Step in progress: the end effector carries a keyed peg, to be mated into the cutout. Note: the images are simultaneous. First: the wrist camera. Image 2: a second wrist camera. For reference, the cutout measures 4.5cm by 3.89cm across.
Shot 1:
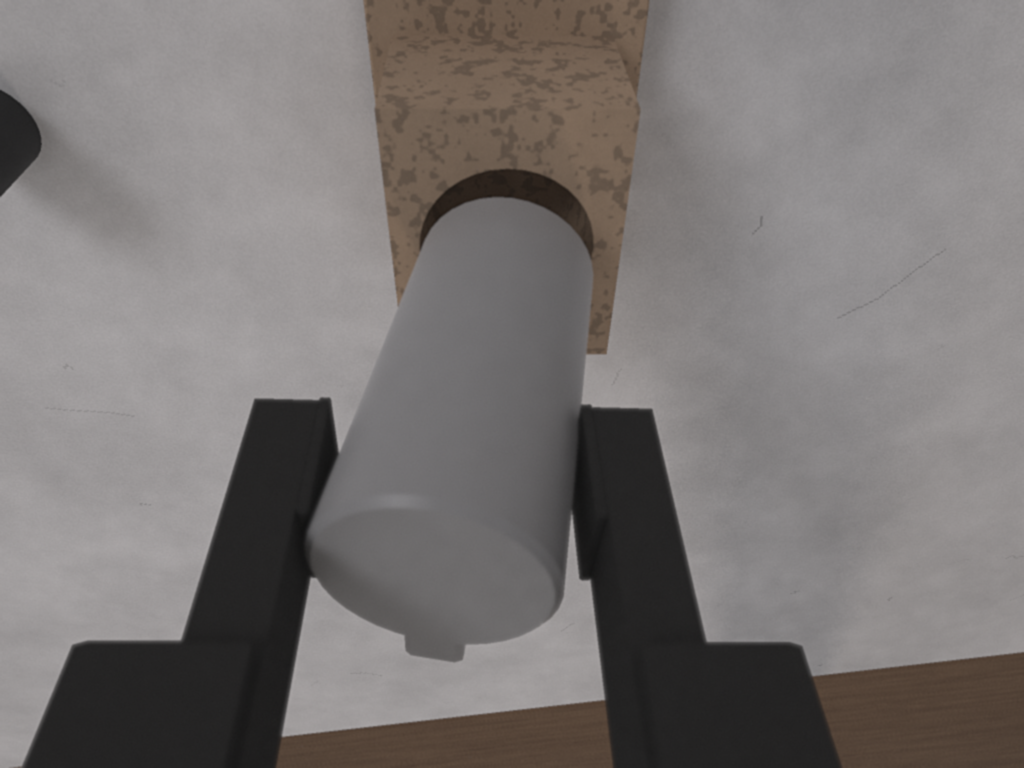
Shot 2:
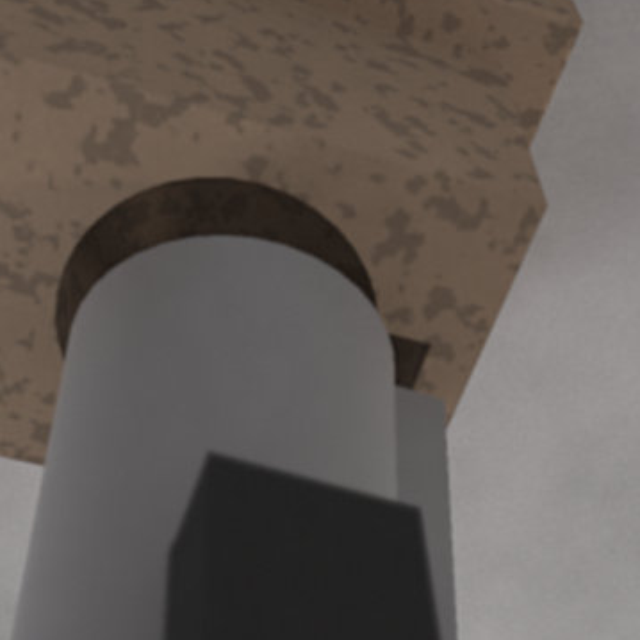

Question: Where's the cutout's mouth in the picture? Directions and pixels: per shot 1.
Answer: [506, 249]
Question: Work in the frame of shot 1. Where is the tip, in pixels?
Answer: [506, 272]
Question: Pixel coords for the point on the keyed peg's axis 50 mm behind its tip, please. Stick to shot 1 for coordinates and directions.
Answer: [466, 441]
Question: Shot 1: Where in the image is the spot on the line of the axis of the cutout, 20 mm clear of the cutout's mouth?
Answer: [509, 303]
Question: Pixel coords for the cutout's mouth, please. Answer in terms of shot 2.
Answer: [217, 331]
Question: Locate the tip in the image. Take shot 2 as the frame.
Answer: [232, 364]
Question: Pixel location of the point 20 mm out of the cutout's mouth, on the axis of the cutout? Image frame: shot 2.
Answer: [212, 429]
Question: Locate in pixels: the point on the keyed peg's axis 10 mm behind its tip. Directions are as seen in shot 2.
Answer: [227, 425]
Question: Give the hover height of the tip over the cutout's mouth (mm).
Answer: 6 mm
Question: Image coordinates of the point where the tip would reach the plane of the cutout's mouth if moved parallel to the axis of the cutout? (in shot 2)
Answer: [233, 336]
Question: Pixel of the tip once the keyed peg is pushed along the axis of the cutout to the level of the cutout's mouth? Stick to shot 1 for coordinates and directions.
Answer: [506, 256]
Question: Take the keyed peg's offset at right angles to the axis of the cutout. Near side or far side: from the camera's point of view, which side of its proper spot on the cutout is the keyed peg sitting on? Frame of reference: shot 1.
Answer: Far side
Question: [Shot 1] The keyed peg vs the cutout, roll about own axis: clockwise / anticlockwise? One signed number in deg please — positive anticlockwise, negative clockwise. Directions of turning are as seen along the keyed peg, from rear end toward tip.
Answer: -3.3
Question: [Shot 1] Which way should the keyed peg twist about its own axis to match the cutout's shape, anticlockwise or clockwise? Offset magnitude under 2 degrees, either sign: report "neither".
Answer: anticlockwise
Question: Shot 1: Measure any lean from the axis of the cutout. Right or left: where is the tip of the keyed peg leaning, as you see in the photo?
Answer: right
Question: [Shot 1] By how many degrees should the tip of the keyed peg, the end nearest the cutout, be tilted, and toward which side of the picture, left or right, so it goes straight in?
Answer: 9.6° to the left
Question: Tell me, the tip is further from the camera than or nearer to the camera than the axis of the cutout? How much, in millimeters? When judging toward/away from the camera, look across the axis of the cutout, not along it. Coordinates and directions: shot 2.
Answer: further, 1 mm
